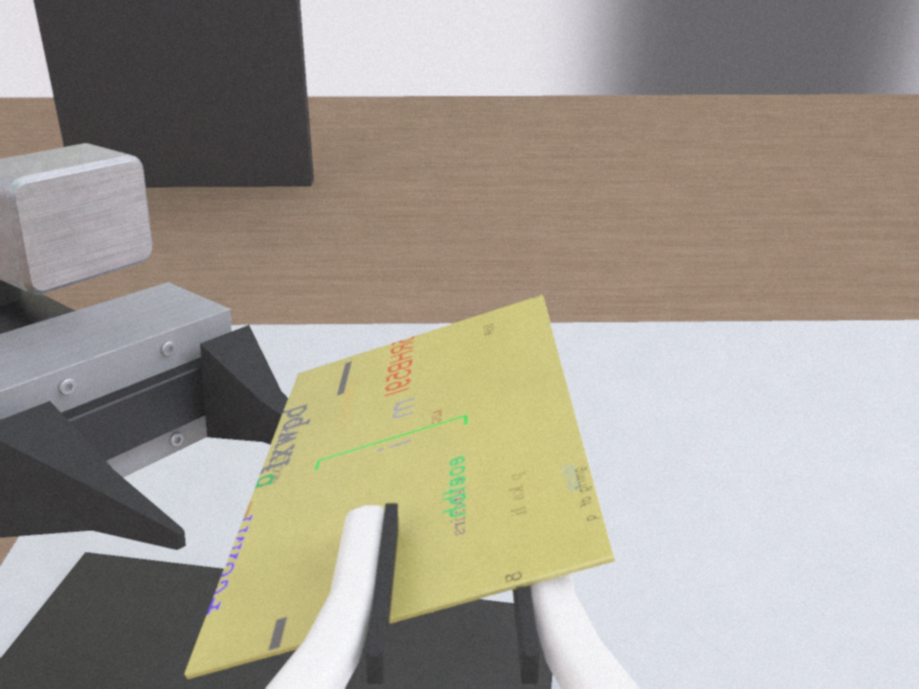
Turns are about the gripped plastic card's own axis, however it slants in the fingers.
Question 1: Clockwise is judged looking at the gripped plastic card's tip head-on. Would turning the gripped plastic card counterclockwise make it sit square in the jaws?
Yes
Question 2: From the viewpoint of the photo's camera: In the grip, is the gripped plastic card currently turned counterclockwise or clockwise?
Counterclockwise
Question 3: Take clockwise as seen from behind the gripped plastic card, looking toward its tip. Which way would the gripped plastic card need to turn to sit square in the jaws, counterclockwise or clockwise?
Clockwise
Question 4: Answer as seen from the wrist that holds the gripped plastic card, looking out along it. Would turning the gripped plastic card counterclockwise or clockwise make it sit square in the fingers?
Clockwise
